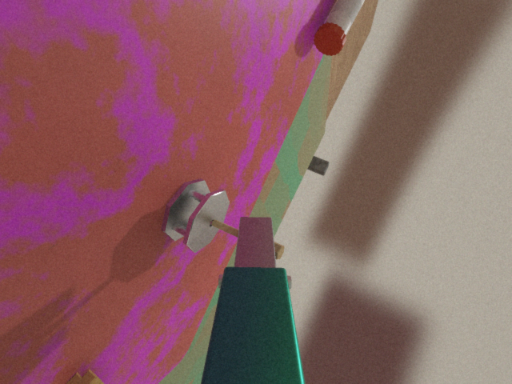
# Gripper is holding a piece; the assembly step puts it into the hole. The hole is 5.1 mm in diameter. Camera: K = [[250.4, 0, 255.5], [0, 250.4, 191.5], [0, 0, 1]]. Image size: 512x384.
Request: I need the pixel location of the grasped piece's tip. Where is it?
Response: (214, 222)
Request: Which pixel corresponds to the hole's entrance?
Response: (212, 223)
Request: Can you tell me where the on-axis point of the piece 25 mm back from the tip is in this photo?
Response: (244, 236)
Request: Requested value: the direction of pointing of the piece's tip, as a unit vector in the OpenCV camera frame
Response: [-0.83, -0.28, 0.49]
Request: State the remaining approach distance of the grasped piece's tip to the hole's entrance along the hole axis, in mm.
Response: 1 mm
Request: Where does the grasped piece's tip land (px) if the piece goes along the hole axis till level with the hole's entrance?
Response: (213, 222)
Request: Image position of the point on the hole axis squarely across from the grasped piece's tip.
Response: (212, 223)
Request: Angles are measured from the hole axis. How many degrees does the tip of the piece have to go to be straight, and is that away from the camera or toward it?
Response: 13°, toward the camera
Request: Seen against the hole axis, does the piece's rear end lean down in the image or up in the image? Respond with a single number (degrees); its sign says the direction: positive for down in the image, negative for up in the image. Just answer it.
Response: -3
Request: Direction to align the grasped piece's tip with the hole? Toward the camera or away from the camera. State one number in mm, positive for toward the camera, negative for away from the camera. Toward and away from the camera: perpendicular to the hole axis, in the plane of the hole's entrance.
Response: 1
